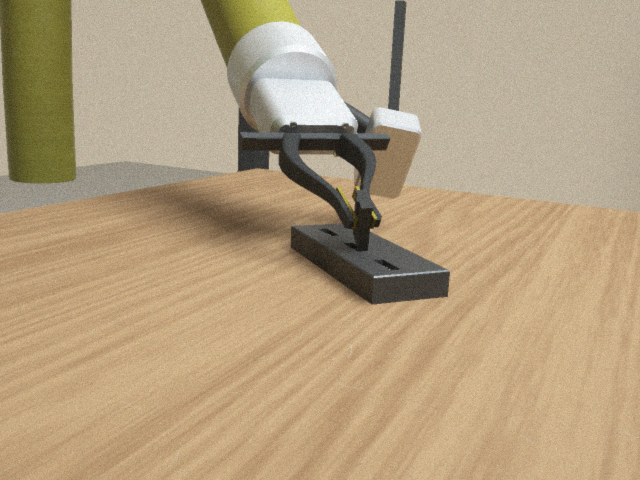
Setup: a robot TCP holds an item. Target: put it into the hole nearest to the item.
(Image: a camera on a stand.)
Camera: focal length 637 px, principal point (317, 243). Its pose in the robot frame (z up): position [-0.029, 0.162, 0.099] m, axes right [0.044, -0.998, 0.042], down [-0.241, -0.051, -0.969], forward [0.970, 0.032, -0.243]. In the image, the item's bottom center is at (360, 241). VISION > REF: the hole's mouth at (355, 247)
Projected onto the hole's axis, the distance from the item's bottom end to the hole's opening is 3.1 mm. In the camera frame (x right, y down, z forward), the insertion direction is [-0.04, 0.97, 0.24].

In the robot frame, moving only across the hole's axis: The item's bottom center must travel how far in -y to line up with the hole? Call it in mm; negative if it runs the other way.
-2.6
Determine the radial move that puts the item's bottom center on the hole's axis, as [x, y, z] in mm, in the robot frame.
[0.4, 2.6, 0.0]
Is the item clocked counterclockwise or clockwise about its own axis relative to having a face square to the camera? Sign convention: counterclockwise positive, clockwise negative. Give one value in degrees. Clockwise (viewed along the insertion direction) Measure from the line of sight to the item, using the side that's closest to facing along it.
12
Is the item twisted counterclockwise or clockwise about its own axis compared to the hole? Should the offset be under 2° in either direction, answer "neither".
Clockwise
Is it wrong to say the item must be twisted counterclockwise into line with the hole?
No
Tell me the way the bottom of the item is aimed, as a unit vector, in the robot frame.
[0.33, 0.02, -0.94]
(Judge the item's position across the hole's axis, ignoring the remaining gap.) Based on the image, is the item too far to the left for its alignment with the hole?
No
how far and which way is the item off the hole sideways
2.6 mm right
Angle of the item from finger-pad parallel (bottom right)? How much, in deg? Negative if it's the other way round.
7
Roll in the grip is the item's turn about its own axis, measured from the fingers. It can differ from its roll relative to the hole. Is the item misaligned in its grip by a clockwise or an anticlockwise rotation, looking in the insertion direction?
Clockwise
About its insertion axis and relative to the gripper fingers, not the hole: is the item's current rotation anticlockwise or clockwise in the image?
clockwise
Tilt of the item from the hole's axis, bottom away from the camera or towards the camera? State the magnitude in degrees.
Away, 19°
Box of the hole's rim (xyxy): [343, 242, 367, 251]
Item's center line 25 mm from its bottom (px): (363, 201)
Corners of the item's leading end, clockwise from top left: (352, 233), (362, 232), (367, 251), (357, 251)
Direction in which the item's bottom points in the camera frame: [-0.04, 0.84, 0.55]
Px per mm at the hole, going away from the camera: 0.5
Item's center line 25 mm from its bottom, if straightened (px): (362, 196)
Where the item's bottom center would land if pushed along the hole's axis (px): (359, 247)
